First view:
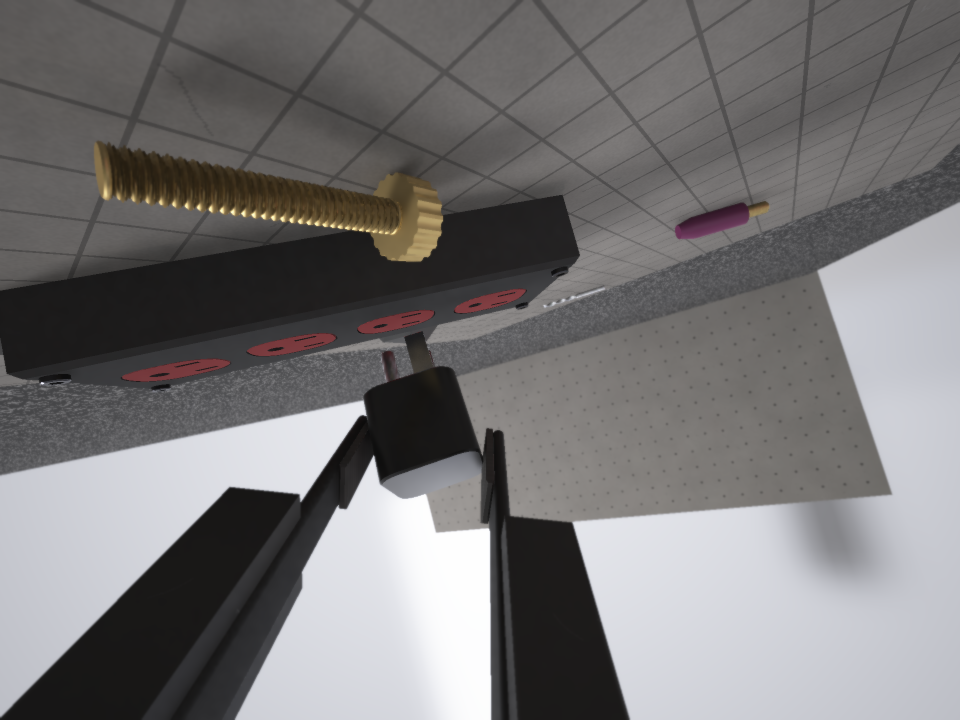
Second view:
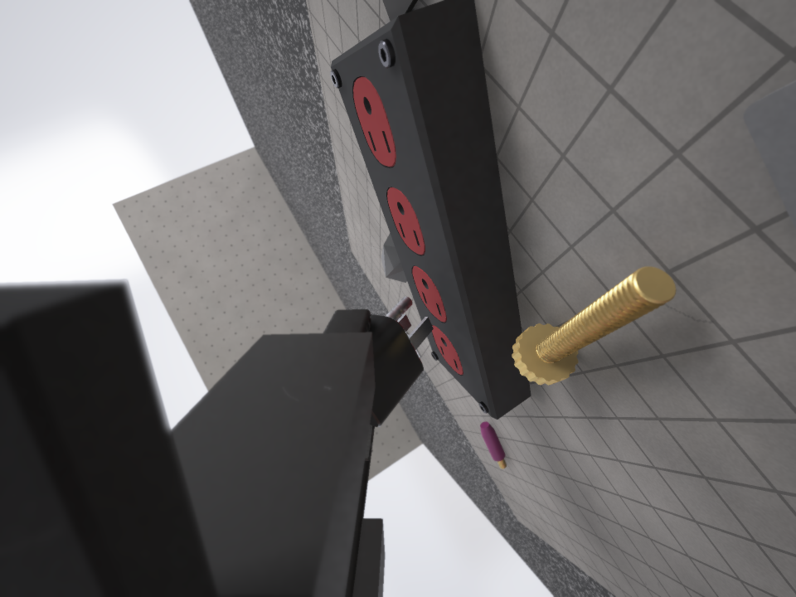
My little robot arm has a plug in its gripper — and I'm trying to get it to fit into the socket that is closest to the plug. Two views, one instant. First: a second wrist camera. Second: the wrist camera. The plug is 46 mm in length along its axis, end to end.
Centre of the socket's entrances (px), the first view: x=397, y=322
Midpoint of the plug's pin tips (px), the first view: x=403, y=348
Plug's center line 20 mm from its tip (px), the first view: x=417, y=399
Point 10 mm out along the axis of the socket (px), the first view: x=403, y=349
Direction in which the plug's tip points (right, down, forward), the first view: [-0.31, -0.82, 0.48]
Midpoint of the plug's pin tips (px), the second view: x=414, y=311
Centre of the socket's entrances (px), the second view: x=428, y=294
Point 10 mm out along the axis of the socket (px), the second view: x=409, y=305
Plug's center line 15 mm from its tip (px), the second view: x=392, y=334
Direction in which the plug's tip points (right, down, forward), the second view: [0.59, -0.60, 0.54]
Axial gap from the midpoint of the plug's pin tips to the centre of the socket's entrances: 11 mm
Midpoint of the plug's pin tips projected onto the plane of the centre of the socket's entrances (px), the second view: x=434, y=299
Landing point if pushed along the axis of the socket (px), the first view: x=396, y=319

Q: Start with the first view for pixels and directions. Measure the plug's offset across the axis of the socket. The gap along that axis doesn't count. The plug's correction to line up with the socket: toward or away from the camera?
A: Away

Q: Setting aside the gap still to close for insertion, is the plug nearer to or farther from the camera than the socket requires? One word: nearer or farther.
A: nearer

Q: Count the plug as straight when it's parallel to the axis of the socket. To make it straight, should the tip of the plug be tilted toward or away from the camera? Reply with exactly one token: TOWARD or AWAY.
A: TOWARD

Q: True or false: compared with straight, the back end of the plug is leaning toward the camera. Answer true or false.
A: true

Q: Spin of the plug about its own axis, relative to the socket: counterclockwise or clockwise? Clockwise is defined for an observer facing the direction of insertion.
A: Counterclockwise
